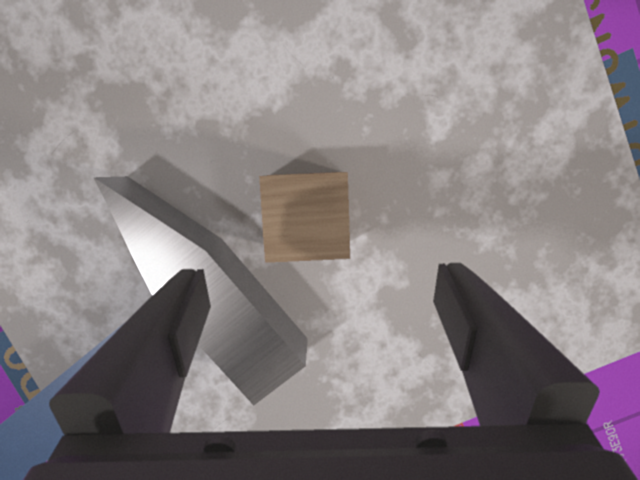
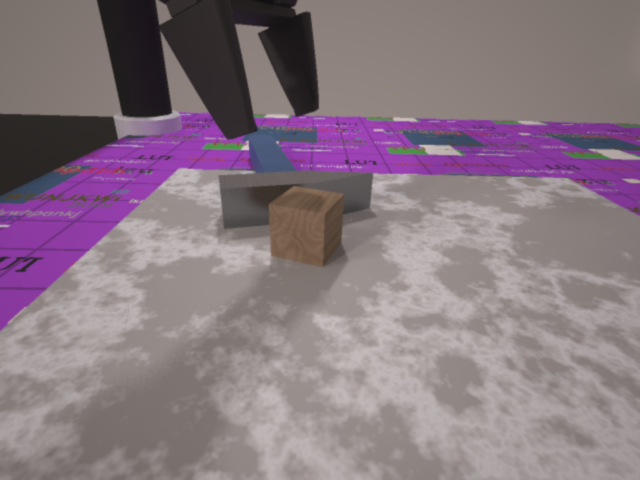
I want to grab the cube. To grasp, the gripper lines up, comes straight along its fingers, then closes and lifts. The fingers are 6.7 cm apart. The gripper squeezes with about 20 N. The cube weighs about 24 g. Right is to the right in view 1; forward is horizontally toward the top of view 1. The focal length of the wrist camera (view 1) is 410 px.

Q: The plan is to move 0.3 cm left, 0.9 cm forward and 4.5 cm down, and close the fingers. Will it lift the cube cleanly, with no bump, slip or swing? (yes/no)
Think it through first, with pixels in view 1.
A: Open fingertips: [228, 233] and [396, 229]
Their height above the table: 3.2 cm
Way in: clear.
The fingers overlap it by 0.5 cm from their tips.
Width at the pads: 3.3 cm
Once gripped, the pads press on it head-on.
Weight: about 24 g
Center of mass: [306, 213]
The pads can hold that.
Answer: yes
